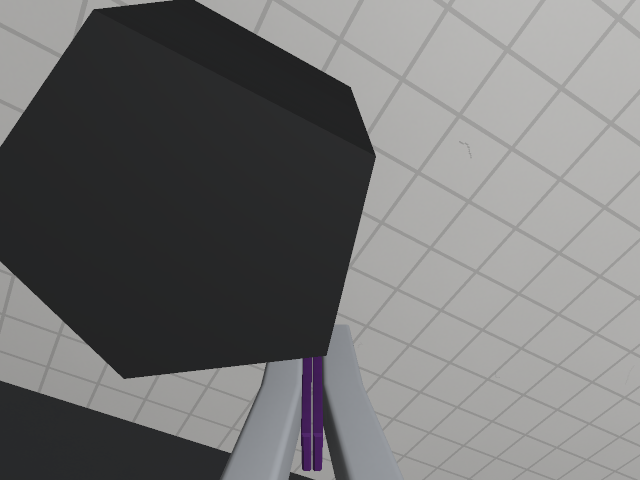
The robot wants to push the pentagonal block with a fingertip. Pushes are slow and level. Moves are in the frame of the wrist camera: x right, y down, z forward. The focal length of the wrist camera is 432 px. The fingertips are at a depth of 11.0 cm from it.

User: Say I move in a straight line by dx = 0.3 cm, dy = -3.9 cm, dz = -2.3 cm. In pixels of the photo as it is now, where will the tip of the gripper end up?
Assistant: (323, 176)

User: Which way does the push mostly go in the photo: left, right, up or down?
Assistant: up

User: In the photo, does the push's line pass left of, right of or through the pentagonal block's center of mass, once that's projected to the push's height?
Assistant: Right of it

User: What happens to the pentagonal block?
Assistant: It slides, and turns counterclockwise by about 30° (seen from above).

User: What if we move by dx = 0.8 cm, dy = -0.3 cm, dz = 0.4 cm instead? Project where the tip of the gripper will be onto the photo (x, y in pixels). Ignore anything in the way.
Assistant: (344, 329)

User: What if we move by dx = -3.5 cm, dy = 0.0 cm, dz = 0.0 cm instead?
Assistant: (172, 344)
